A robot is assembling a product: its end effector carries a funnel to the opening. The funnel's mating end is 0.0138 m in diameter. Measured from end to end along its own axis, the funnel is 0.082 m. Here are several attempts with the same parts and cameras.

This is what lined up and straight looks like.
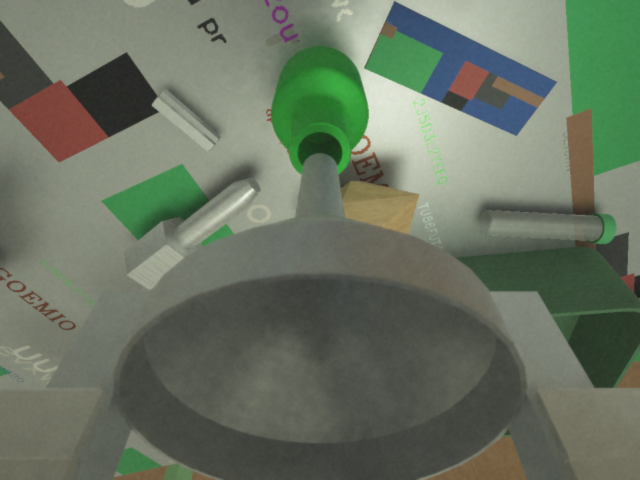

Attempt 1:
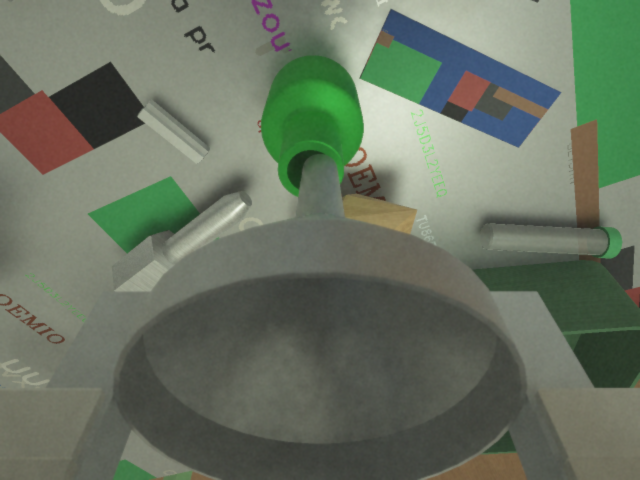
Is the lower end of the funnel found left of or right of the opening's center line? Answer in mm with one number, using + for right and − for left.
2.9
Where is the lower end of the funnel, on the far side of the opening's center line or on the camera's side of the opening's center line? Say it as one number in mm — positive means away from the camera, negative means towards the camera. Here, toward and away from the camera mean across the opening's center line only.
-1.0
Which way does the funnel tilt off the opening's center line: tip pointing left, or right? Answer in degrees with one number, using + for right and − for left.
0.0
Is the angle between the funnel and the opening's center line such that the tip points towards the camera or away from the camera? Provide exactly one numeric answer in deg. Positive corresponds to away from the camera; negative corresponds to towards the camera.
0.2
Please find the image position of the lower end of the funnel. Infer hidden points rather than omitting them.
[320, 169]
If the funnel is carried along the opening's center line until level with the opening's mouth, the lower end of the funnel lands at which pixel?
[320, 169]
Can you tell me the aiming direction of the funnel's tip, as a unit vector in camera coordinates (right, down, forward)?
[0.00, -0.62, 0.79]
